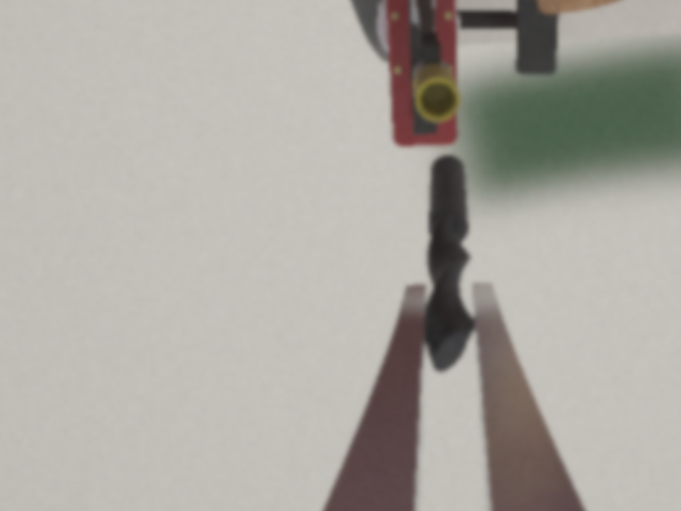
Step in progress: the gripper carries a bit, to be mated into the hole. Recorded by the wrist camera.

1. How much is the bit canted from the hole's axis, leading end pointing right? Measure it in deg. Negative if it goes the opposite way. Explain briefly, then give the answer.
Leading end at (447, 169)
50 mm back along its center line: (448, 233)
If it were straight, that would be at (460, 227)
The difference has a component of 12.7 px left
At about 3.3 px/mm, that's 12.7 / 3.3 = 3.8 mm
Its tail end leans asin(3.8 / 50) = 4° that way, so its leading end points right
=> +4
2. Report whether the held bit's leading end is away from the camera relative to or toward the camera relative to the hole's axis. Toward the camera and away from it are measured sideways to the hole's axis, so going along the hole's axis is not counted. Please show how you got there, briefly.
Leading end at (447, 169), hole at (438, 99)
Gap along the axis ≈ 62.1 mm
Pushed straight in, it lands at (437, 120)
Its miss has a component of 20.3 px away from the camera
Scale that way ≈ 2.14 px/mm
Offset = 20.3 / 2.14 = 9.5 mm
=> away
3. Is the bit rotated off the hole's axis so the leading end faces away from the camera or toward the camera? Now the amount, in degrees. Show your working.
Leading end at (447, 169)
50 mm back along its center line: (448, 233)
If it were straight, that would be at (460, 227)
The difference has a component of 3.0 px away from the camera
At about 2.96 px/mm, that's 3.0 / 2.96 = 1.0 mm
Its tail end leans asin(1.0 / 50) = 1° that way, so its leading end points toward the camera
=> toward, 1 deg
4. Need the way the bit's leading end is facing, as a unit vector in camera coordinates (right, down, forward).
[-0.06, -0.39, 0.92]
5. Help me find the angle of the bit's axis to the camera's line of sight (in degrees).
23 deg
